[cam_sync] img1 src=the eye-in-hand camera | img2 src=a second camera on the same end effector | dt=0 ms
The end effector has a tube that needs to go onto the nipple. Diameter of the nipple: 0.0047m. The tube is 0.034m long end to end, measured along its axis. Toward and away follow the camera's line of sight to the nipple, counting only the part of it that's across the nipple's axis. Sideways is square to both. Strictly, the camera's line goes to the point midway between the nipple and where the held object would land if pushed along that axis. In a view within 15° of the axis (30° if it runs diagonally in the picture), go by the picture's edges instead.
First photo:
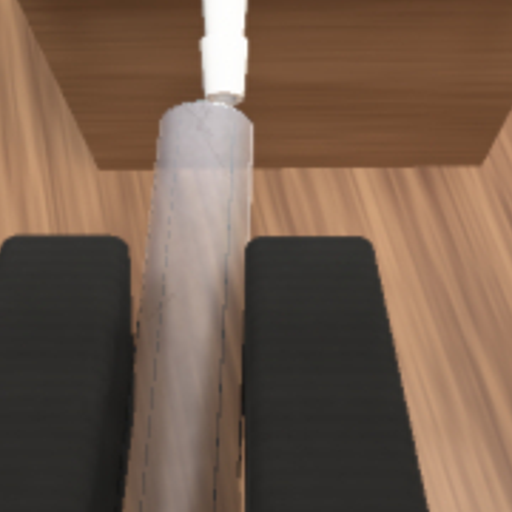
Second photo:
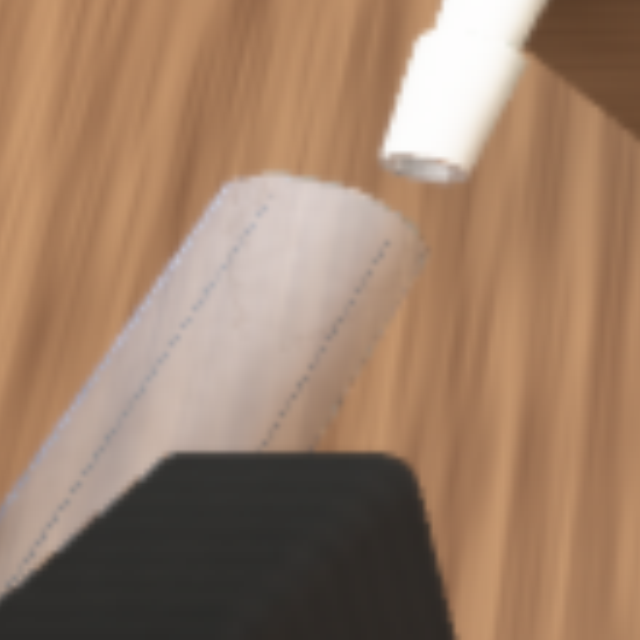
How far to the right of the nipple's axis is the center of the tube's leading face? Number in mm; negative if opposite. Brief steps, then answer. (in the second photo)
Leading end at (328, 223), nipple at (424, 168)
Gap along the axis ≈ 3.5 mm
Pushed straight on, it lands at (361, 147)
Its miss has a component of 67.4 px to the left
Scale that way ≈ 25.21 px/mm
Offset = 67.4 / 25.21 = 2.7 mm
Final answer: -2.7
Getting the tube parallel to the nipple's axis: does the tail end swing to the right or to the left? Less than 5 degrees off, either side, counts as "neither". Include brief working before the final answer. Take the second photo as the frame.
Leading end at (328, 223)
10 mm back along its center line: (186, 444)
If it were straight, that would be at (223, 460)
The difference has a component of 42.1 px to the left
At about 29.08 px/mm, that's 42.1 / 29.08 = 1.4 mm
Its tail end leans asin(1.4 / 10) = 8° that way, so its leading end points to the right
Final answer: right
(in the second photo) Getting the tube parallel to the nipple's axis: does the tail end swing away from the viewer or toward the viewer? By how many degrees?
7 degrees away
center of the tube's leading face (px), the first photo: (207, 125)
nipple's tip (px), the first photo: (224, 98)
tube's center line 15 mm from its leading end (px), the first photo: (194, 293)
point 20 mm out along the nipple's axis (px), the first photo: (222, 330)
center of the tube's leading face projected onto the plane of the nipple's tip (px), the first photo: (207, 88)
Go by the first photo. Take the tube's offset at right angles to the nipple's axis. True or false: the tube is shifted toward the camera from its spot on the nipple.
True
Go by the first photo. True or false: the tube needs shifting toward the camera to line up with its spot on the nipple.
False
